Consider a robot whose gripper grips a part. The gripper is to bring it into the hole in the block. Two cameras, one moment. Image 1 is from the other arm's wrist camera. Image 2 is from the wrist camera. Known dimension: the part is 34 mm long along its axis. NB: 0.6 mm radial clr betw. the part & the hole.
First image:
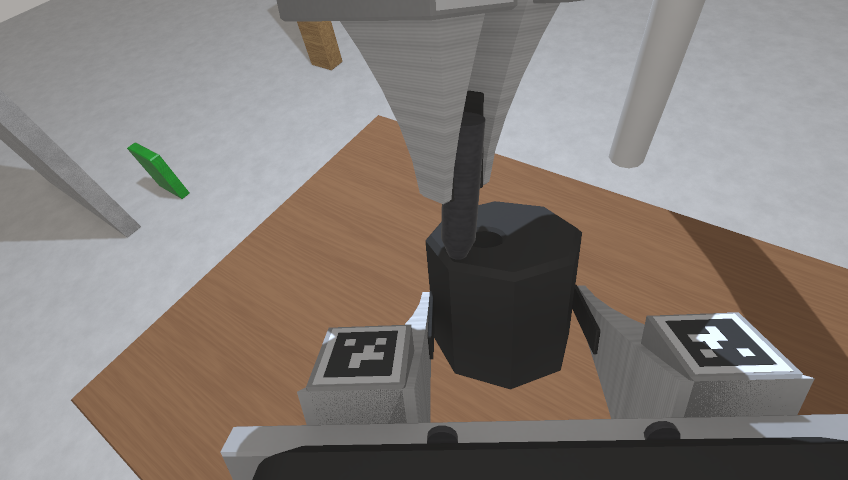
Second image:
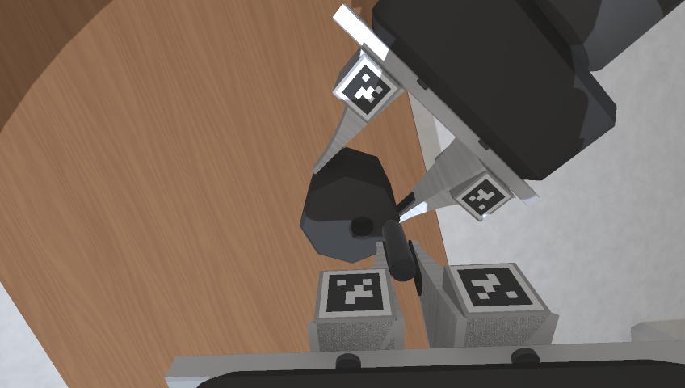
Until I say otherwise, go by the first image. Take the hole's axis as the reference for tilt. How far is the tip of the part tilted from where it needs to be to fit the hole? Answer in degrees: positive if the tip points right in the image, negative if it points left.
-4.7°
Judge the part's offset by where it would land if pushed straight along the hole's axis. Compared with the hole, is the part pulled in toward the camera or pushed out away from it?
Pulled in
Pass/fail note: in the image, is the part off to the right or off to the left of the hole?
Off to the left
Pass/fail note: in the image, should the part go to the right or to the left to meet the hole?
To the right
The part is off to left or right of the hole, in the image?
Left
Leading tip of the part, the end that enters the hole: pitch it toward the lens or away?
Toward the lens
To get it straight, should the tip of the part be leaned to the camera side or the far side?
Lean it 4.7° to the camera side.
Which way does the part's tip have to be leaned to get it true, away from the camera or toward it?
Toward
